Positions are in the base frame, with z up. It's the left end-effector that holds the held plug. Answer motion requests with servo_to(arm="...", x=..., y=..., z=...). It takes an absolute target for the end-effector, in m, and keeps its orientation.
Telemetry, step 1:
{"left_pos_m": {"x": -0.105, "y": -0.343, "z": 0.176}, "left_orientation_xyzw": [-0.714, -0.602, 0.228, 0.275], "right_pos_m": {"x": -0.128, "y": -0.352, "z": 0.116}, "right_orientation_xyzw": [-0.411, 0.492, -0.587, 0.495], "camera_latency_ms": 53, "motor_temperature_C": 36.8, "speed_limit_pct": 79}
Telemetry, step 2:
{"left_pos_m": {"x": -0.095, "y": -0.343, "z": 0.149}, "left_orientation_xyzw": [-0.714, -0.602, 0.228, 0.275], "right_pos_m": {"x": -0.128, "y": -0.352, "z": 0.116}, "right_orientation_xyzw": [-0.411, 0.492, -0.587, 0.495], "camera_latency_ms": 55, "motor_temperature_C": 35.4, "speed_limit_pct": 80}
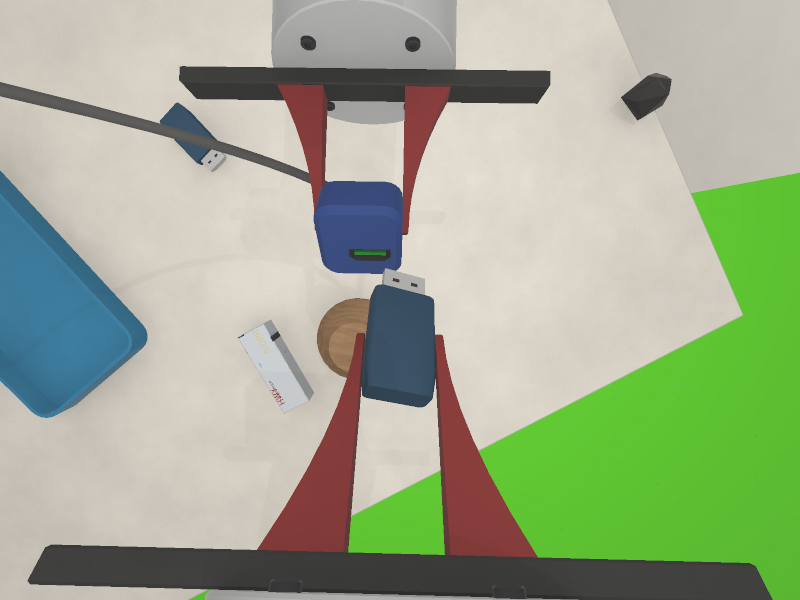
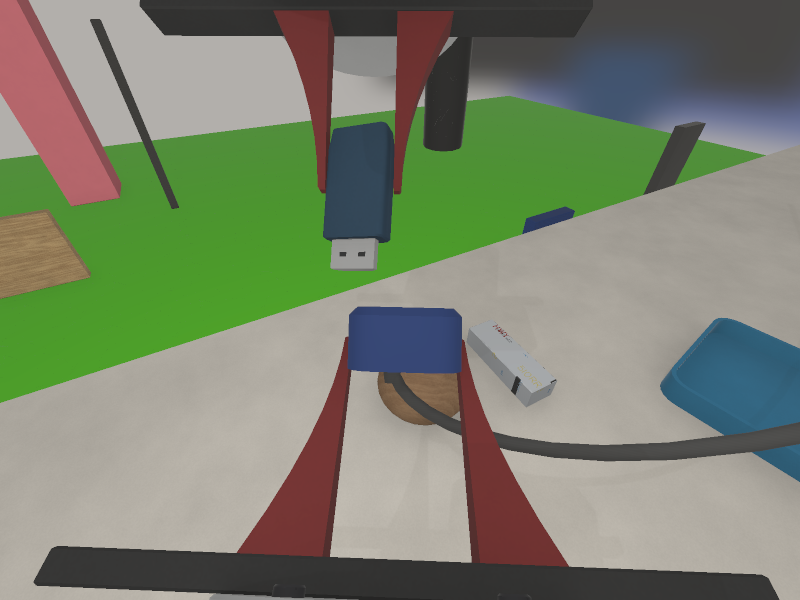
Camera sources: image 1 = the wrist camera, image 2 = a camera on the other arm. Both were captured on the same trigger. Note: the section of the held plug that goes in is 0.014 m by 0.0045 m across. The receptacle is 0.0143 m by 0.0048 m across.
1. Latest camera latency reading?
55 ms
